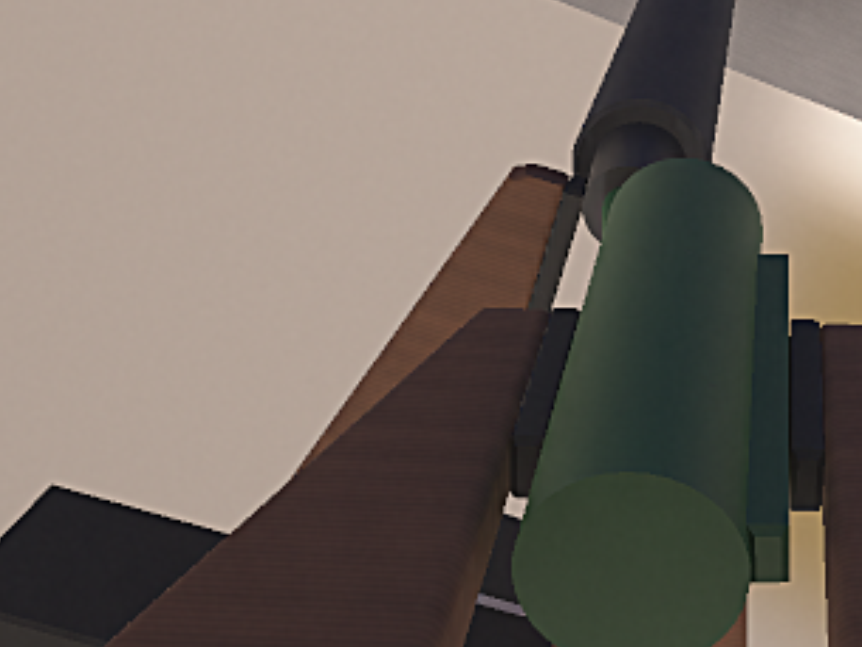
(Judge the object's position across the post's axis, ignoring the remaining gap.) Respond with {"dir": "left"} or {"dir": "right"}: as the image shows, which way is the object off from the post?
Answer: {"dir": "right"}
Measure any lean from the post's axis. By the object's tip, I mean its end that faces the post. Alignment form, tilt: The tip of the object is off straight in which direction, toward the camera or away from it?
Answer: The tip is off straight by 3° toward the camera.
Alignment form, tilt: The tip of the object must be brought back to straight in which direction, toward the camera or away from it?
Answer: The tip must be brought back 3° away from the camera.
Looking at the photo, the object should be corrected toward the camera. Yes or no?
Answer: No
